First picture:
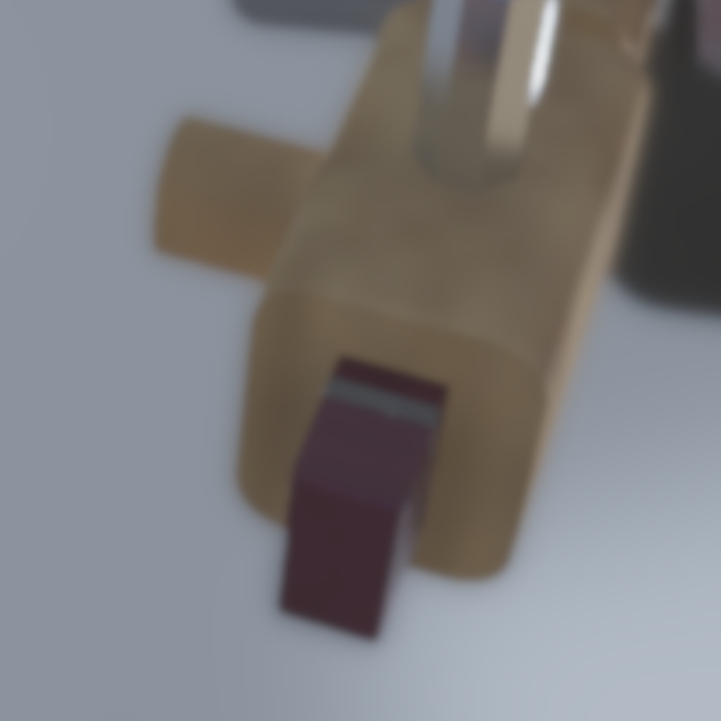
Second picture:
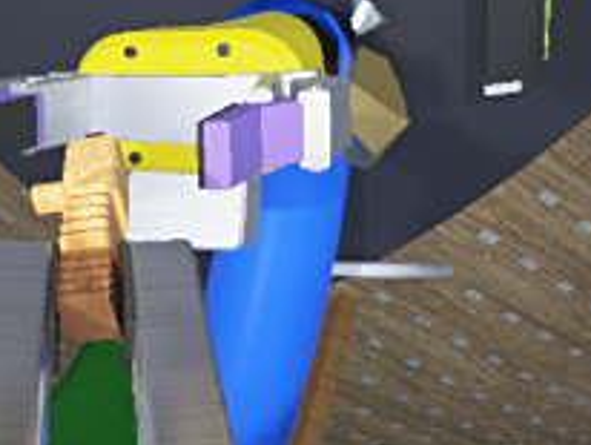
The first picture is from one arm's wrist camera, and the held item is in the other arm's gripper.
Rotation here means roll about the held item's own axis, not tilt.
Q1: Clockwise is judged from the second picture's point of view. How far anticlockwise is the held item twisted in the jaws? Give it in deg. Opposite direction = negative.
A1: 12
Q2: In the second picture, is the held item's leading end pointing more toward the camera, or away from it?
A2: Away
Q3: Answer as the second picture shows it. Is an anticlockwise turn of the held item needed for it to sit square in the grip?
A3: No
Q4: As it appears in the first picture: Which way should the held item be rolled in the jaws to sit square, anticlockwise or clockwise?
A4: Anticlockwise
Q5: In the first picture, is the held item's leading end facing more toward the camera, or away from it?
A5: Toward
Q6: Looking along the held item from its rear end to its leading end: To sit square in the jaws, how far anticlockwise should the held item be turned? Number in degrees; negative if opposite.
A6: -12
